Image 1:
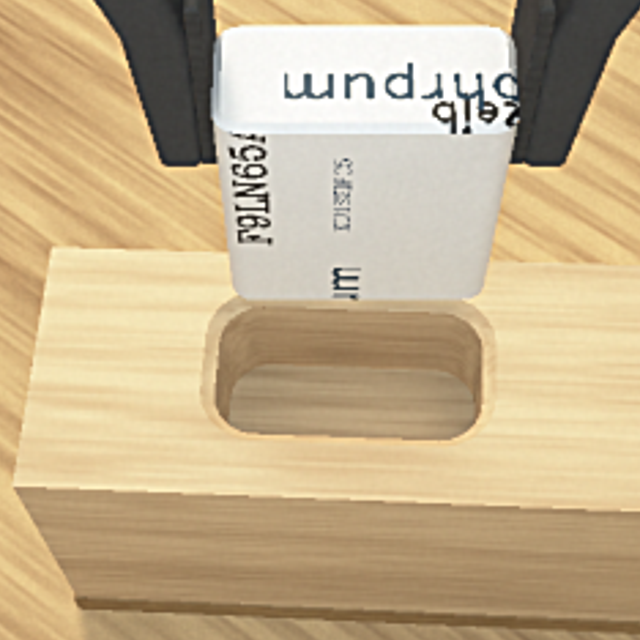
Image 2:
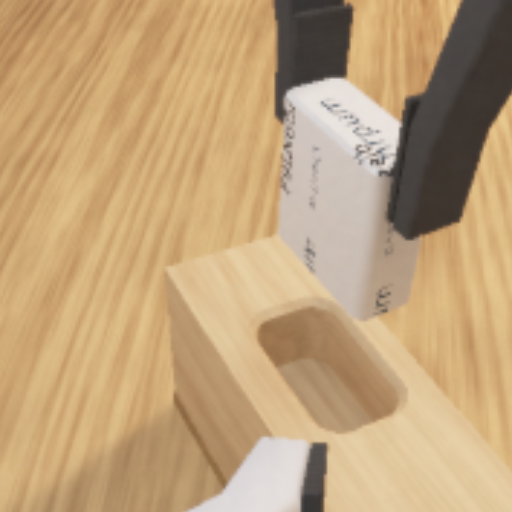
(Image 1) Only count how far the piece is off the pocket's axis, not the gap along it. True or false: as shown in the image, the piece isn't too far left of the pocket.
True
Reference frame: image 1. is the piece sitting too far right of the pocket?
yes
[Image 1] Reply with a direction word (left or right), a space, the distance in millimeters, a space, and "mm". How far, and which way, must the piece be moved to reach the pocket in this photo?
left 2 mm
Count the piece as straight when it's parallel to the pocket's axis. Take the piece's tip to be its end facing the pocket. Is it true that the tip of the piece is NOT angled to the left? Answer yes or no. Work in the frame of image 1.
no
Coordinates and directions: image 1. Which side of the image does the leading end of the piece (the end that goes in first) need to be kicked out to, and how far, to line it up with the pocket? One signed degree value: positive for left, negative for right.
-2°
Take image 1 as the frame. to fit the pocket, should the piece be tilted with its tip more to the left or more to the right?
right
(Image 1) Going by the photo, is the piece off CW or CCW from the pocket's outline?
It's off 3° CCW.
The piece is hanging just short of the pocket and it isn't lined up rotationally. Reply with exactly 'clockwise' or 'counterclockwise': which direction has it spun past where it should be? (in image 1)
counterclockwise
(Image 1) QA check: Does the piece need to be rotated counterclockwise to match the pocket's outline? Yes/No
No
